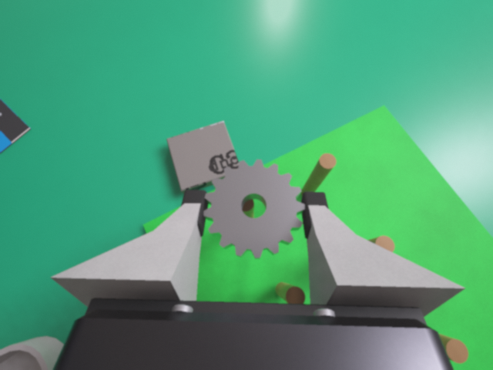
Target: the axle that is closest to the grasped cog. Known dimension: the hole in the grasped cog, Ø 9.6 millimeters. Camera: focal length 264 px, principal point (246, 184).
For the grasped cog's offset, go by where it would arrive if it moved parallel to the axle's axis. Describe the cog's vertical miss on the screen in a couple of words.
Too far down
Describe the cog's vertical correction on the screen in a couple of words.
Move it up
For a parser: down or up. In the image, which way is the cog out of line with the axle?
down
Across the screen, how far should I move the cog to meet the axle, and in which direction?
3.5 mm to the left
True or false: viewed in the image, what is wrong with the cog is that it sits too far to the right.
True
